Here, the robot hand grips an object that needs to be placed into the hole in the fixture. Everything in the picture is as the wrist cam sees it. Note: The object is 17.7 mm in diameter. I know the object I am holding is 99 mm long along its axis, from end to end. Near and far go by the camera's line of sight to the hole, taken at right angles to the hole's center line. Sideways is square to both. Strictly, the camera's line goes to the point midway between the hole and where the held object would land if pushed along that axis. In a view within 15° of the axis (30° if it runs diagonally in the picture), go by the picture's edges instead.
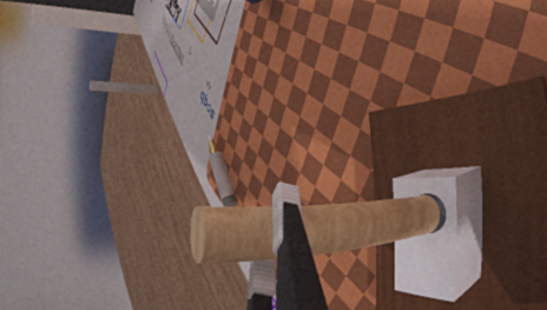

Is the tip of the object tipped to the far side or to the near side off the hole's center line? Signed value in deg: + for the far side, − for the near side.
-5.3
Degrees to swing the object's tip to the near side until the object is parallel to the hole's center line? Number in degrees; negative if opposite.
-5.3
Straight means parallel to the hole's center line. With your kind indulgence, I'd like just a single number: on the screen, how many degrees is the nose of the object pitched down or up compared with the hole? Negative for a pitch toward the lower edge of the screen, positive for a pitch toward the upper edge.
-9.4°
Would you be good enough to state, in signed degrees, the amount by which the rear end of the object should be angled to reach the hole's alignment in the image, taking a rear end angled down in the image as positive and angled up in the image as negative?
+9.4°
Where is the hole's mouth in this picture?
(428, 213)
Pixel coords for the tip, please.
(424, 214)
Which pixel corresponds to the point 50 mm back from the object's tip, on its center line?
(333, 228)
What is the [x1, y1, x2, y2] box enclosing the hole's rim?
[411, 193, 446, 233]
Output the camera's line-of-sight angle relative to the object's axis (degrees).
40.1 deg
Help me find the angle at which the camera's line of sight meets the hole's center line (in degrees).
33.3 deg
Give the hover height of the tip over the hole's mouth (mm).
2.7 mm
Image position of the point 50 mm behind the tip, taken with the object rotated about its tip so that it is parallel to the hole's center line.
(347, 246)
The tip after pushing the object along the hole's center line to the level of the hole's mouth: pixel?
(427, 213)
